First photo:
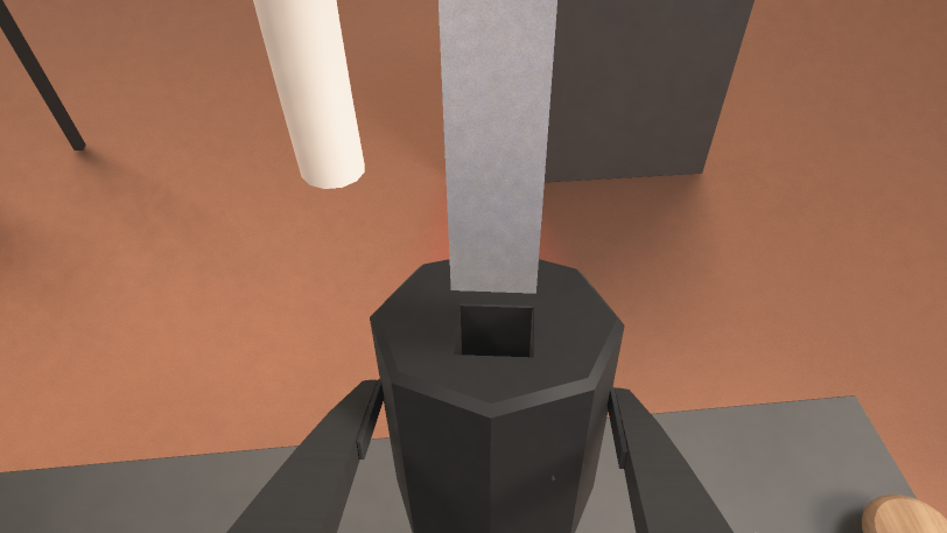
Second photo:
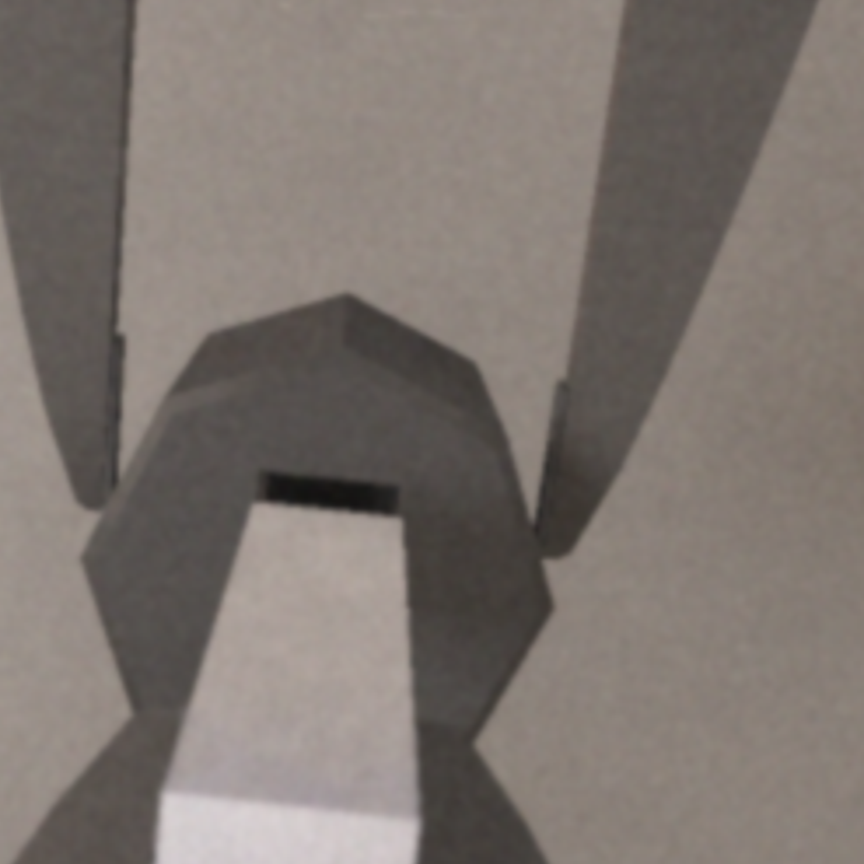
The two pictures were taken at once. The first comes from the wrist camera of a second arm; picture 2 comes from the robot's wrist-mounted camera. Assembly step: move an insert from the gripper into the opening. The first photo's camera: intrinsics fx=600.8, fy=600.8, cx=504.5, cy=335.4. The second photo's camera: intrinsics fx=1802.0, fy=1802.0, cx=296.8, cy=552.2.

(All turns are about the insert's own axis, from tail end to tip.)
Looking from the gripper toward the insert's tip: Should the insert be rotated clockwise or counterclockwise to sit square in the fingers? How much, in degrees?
counterclockwise, 4°

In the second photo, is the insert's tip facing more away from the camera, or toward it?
away
